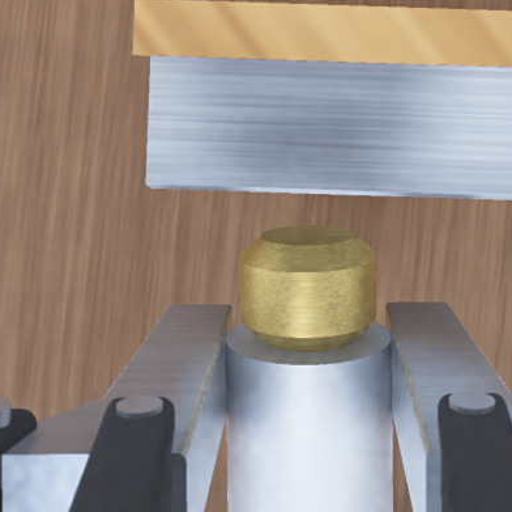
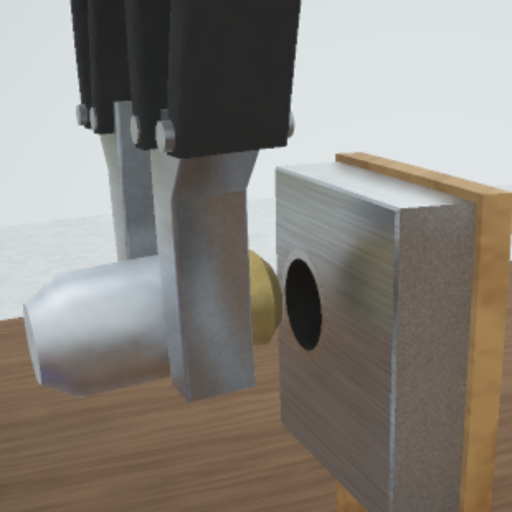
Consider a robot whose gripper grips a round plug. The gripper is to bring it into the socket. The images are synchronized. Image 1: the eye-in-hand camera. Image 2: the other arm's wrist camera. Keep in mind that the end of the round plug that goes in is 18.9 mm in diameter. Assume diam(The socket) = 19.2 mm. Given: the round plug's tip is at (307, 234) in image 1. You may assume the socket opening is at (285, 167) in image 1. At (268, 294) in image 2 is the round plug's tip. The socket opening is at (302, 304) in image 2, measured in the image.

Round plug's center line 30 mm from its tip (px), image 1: (309, 451)
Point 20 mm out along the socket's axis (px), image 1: (280, 308)
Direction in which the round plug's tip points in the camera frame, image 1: [-0.01, -1.00, 0.00]
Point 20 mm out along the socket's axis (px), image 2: (209, 318)
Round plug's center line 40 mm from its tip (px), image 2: (69, 335)
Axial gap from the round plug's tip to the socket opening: 8.7 mm
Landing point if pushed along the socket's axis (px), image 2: (309, 288)
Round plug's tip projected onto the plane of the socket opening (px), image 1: (309, 171)
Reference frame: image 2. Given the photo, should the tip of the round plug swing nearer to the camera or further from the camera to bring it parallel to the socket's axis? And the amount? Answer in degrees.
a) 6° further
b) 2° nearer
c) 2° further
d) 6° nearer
b
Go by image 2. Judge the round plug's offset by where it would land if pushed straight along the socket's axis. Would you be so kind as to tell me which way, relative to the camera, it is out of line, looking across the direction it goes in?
Toward the camera
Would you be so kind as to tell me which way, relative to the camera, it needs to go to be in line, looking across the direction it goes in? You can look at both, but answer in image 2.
Away from the camera
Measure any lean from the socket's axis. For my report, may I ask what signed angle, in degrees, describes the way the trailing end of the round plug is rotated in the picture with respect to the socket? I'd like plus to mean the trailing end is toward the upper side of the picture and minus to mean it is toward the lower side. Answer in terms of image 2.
-3°
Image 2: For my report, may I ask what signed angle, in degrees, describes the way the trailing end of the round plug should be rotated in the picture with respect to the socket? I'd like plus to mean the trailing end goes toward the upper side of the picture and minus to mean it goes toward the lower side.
+3°
